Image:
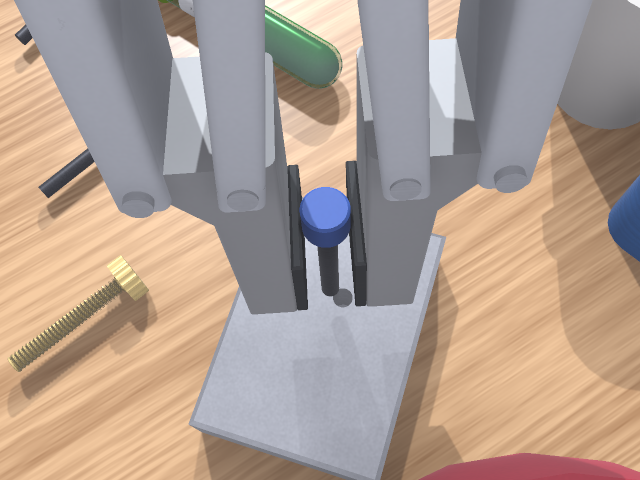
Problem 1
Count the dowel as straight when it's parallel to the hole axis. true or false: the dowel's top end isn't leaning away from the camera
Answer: false
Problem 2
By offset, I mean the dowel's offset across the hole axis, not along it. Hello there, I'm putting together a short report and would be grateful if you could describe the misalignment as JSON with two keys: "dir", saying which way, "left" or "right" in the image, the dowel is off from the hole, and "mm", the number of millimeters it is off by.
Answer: {"dir": "left", "mm": 2.8}
